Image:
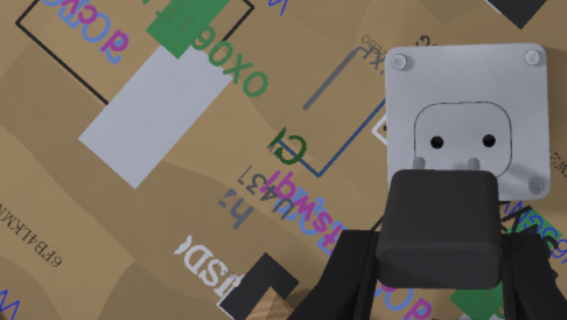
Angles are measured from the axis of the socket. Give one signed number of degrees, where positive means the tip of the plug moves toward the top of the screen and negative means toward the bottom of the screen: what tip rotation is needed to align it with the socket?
-21
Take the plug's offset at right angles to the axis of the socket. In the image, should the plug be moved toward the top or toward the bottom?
Top
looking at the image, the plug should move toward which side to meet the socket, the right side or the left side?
the right side
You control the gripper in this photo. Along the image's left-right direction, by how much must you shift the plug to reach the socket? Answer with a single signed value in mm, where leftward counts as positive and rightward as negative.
-5.8 mm
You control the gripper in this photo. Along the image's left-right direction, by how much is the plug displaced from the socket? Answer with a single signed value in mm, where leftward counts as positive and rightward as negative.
+5.8 mm
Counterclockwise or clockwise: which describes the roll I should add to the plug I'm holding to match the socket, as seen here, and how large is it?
Counterclockwise, 3°.
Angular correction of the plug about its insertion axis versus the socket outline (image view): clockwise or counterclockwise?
counterclockwise
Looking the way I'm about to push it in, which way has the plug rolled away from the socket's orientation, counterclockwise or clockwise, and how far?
Clockwise, 3°.
